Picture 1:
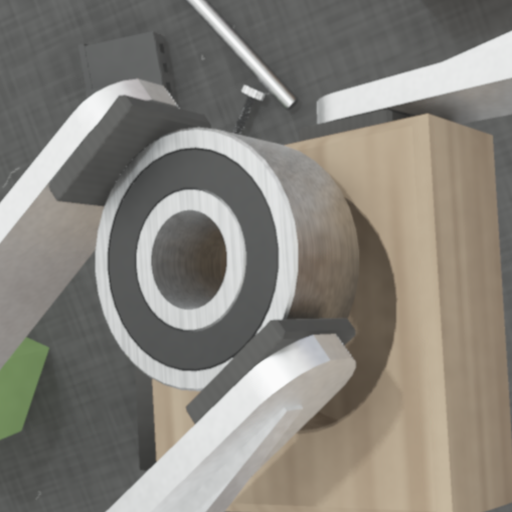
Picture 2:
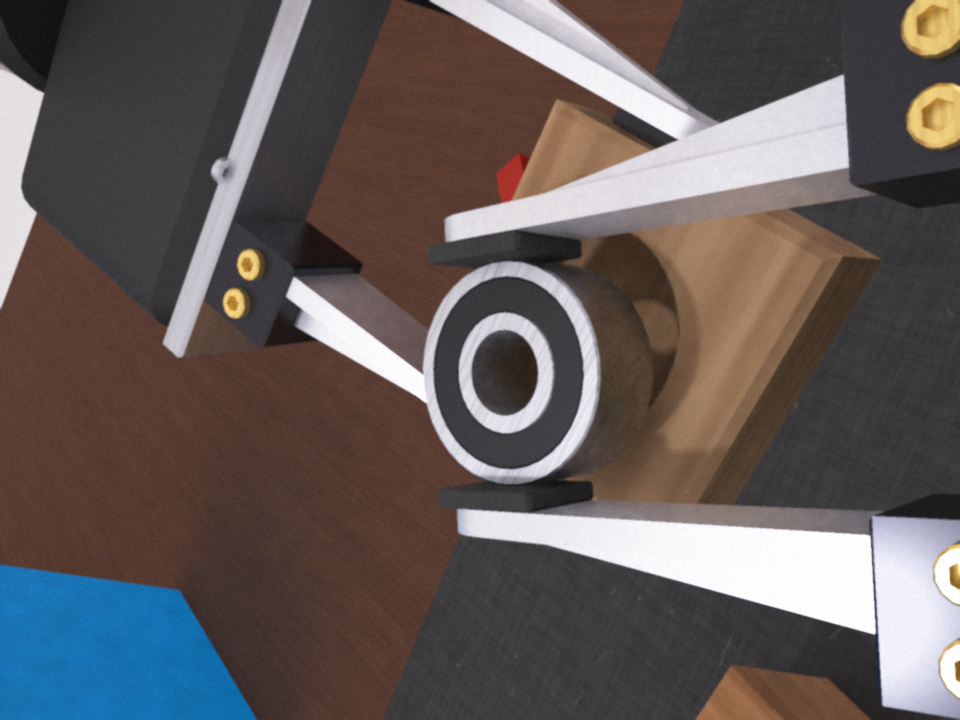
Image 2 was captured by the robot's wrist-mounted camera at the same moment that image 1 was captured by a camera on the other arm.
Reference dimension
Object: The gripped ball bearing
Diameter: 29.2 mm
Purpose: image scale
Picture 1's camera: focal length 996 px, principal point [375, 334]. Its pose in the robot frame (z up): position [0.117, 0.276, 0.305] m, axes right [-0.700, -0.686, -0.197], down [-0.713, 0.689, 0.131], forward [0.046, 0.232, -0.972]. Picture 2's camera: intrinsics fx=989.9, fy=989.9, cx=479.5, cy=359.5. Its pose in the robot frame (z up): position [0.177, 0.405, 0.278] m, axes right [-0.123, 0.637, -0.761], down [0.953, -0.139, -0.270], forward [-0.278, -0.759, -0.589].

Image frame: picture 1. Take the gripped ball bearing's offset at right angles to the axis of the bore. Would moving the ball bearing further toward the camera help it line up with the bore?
Yes

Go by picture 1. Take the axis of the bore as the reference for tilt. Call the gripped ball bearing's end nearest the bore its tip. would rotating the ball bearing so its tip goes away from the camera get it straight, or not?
no

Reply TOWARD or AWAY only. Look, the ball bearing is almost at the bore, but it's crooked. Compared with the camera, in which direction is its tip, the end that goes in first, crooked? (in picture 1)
AWAY

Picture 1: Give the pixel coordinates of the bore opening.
[292, 308]

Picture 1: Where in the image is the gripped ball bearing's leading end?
[256, 263]

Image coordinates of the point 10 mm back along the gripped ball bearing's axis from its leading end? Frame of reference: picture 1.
[202, 260]

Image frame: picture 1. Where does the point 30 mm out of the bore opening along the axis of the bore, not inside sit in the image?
[100, 305]

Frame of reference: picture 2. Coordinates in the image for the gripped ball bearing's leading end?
[560, 371]

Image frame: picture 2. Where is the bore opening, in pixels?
[579, 327]

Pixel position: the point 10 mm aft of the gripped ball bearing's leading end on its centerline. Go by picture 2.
[515, 372]

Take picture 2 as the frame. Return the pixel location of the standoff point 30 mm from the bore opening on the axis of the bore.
[440, 334]

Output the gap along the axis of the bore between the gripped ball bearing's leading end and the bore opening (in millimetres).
3.5

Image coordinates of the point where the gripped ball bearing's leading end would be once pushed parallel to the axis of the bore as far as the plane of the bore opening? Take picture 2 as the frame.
[574, 369]

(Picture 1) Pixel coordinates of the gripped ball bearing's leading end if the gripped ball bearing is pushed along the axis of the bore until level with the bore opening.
[275, 265]

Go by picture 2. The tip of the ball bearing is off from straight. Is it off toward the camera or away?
toward

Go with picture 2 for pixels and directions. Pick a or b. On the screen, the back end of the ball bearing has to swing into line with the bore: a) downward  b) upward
a

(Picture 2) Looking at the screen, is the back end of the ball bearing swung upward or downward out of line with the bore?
upward
